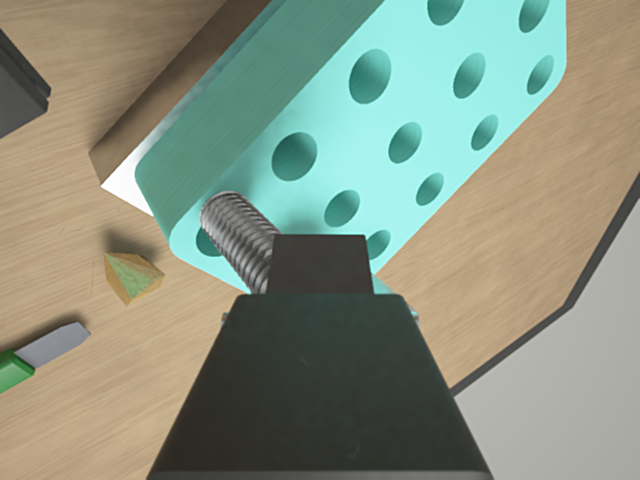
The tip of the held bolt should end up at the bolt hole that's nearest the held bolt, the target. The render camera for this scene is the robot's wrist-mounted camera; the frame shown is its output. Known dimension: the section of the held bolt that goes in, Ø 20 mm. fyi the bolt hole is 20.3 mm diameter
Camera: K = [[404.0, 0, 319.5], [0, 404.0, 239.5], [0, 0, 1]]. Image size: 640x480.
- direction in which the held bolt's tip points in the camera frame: [-0.56, -0.50, 0.66]
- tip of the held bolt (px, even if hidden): [224, 213]
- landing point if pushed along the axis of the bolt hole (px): [223, 212]

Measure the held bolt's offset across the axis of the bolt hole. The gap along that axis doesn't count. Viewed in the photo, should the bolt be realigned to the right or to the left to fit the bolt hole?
Left

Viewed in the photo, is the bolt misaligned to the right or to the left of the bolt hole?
Right
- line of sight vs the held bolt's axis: 37°
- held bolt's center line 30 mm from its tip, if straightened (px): [260, 261]
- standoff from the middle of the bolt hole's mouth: 0.07 cm

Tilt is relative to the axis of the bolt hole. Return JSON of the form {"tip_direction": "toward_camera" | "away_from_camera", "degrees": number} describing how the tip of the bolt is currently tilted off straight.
{"tip_direction": "away_from_camera", "degrees": 2}

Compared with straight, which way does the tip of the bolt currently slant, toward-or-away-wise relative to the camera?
Away from the camera

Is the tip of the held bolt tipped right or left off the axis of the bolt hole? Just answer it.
left

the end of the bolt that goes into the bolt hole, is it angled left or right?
left
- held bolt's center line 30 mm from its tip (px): [262, 256]

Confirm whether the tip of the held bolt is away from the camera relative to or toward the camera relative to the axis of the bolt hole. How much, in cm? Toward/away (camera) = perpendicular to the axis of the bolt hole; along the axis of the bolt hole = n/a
toward, 0.89 cm
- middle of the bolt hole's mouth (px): [221, 235]
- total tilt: 3°
